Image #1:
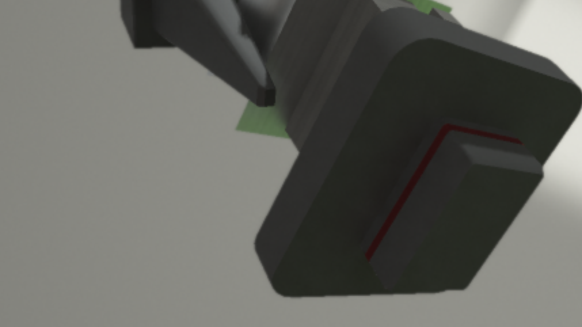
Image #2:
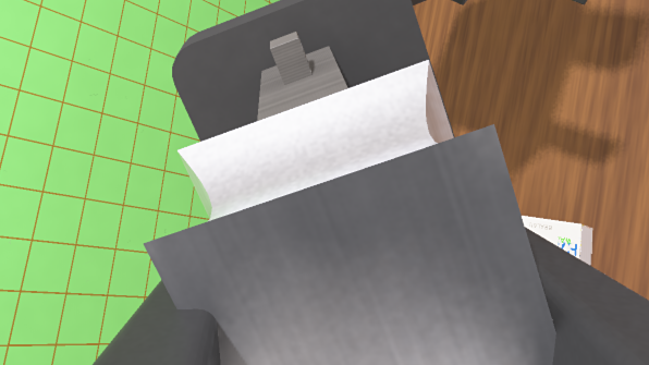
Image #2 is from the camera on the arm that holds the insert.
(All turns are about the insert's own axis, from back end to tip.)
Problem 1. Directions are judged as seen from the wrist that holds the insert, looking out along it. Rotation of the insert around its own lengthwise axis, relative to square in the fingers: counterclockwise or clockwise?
counterclockwise
